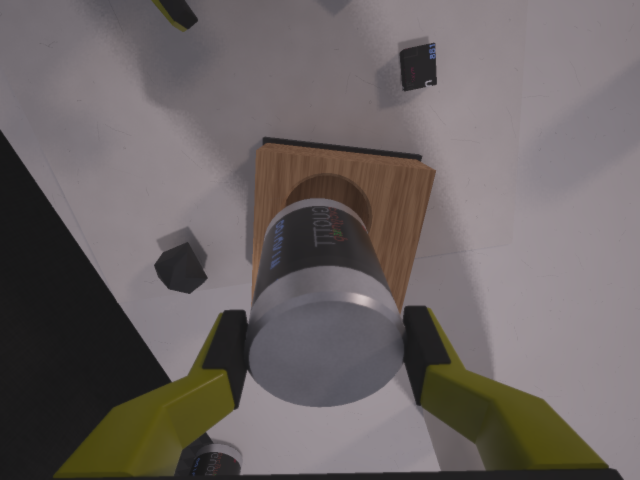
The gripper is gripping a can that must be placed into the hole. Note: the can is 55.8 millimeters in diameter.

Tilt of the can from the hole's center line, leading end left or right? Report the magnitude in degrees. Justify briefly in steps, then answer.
Leading end at (316, 244)
50 mm back along its center line: (322, 308)
If it were straight, that would be at (314, 295)
The difference has a component of 7.6 px right
At about 2.5 px/mm, that's 7.6 / 2.5 = 3.0 mm
Its rear end leans asin(3.0 / 50) = 3° that way, so its leading end points left
Final answer: 3 deg left

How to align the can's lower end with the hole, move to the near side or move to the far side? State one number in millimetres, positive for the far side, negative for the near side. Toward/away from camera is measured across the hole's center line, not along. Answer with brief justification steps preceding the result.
Leading end at (316, 244), hole at (325, 219)
Gap along the axis ≈ 41.1 mm
Pushed straight in, it lands at (317, 219)
Its miss has a component of 0.3 px to the far side
Scale that way ≈ 1.44 px/mm
Offset = 0.3 / 1.44 = 0.2 mm
Final answer: -0.2

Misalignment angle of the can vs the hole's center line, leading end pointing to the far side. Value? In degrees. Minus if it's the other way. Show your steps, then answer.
If it were straight, the can would be seen about 24° from end-on
It's seen about 31° from end-on
Its rear end leans 31 - 24 = 7° to the far side, so its leading end points to the near side
Final answer: -7

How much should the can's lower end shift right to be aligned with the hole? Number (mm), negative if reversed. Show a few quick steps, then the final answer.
Leading end at (316, 244), hole at (325, 219)
Gap along the axis ≈ 41.1 mm
Pushed straight in, it lands at (317, 219)
Its miss has a component of 8.5 px left
Scale that way ≈ 1.52 px/mm
Offset = 8.5 / 1.52 = 5.6 mm
Final answer: +5.6
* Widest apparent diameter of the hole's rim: 87 px
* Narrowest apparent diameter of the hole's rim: 82 px
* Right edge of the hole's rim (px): (369, 219)
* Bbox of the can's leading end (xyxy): [268, 200, 363, 283]
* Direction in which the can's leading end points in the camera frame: [-0.06, -0.50, 0.86]
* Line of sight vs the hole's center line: 19 deg
